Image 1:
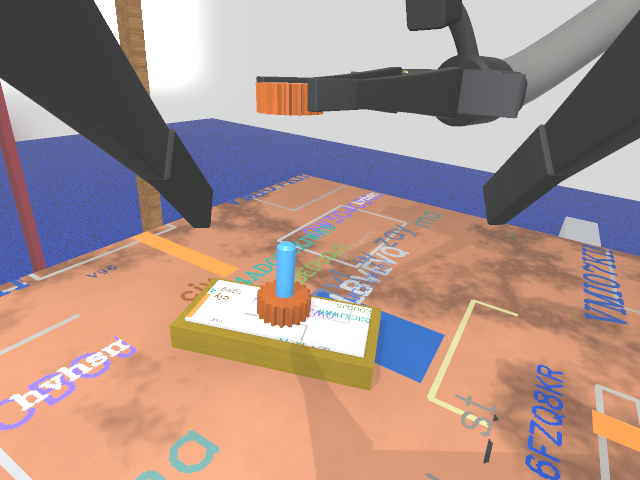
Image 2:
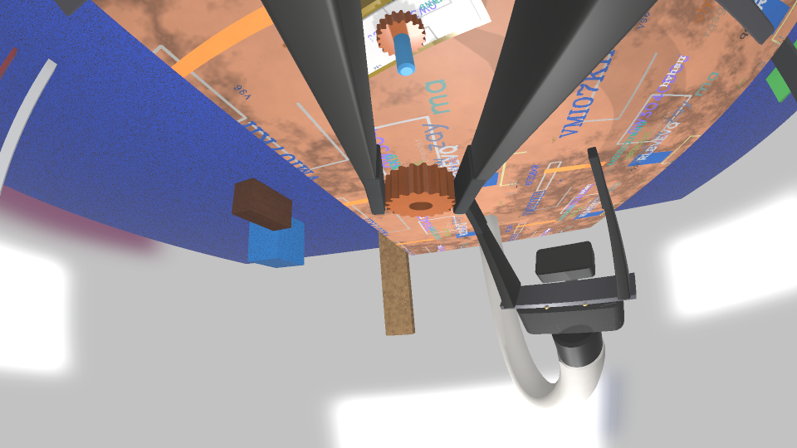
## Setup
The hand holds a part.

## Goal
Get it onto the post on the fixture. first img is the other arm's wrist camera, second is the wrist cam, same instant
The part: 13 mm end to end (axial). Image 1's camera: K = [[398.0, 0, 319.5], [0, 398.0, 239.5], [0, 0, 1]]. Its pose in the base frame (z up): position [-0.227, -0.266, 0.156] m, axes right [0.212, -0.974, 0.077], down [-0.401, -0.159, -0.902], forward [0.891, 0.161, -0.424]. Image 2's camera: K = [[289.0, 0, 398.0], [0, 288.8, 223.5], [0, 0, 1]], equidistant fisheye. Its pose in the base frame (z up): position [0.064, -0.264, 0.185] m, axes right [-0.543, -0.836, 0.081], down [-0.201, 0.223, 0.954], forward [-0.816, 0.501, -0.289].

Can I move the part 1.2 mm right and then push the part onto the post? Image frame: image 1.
No. Swing the part's back end 2.7° right and 3.1° towards the camera, pivoting on its leading end. Then make that move, and guide it straight on.
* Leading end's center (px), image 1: [290, 112]
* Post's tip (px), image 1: [286, 243]
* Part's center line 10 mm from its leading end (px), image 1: [290, 89]
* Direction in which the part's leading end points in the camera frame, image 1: [-0.03, 0.93, 0.38]
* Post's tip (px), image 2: [406, 71]
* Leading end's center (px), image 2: [419, 179]
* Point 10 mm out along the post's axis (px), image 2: [408, 83]
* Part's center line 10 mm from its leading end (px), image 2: [420, 200]
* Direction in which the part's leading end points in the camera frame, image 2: [-0.01, -0.96, 0.29]
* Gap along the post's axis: 68.2 mm
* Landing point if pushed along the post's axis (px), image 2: [405, 72]
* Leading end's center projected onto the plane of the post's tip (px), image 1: [284, 244]
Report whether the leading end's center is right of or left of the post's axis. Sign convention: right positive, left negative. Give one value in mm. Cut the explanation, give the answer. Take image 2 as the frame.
-0.7
